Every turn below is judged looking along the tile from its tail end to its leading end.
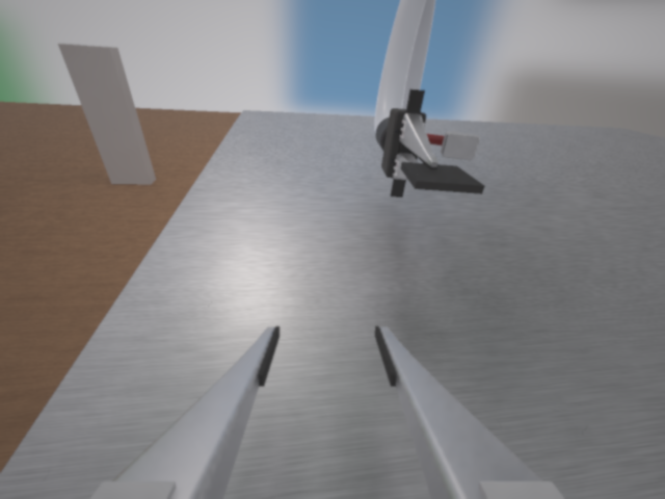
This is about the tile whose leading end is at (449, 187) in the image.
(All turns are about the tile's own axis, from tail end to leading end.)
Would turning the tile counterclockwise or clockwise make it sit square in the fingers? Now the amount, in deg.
0°
